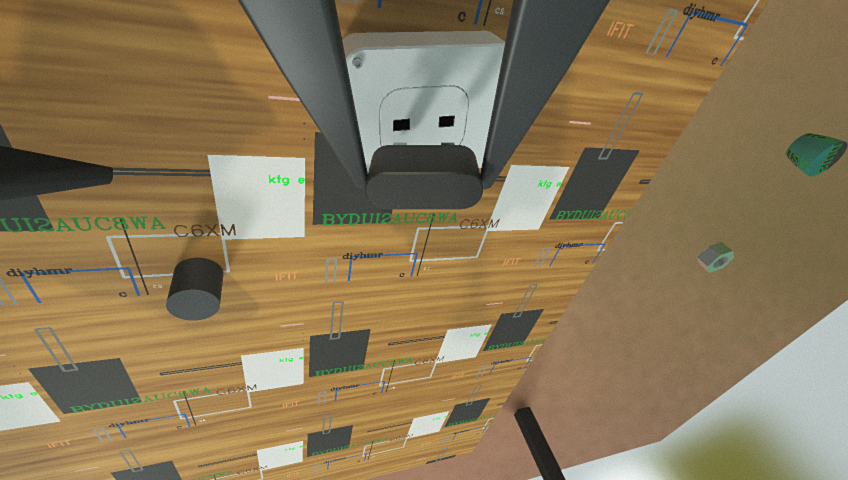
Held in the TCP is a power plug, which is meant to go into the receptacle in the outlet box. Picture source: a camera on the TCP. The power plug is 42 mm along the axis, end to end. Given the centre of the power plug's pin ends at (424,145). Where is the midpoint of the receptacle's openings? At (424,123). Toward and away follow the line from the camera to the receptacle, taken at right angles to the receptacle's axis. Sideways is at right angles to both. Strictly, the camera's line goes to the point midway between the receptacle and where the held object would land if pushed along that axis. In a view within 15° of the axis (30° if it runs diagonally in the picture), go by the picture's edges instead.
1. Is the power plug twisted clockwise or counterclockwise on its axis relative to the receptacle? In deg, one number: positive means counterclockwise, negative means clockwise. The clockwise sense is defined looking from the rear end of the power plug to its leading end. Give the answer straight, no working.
3
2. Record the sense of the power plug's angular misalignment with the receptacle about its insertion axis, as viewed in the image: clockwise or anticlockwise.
anticlockwise
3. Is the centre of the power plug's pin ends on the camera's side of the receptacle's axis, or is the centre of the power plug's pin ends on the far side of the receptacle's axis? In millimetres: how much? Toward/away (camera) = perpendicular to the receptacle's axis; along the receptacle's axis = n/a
far side, 5.9 mm
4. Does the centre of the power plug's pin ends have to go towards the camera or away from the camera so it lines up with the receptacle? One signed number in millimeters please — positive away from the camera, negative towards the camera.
-5.9
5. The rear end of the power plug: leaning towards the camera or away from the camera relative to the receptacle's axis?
towards
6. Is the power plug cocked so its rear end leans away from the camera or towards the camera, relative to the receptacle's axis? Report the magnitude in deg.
towards, 13°
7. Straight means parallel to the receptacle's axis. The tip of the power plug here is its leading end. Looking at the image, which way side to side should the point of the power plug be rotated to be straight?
Left
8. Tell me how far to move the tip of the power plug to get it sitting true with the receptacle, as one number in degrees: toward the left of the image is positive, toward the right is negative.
12°
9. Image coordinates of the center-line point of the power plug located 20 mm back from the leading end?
(424,165)
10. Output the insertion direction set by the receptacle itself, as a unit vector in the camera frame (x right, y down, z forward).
[-0.28, -0.65, 0.70]
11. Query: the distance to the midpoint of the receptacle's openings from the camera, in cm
19.0 cm
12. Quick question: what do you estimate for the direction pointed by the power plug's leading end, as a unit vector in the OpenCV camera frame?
[0.00, -0.61, 0.79]
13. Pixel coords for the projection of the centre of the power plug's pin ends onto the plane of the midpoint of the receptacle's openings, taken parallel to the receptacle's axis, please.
(420,139)
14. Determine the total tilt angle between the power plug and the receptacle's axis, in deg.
17°
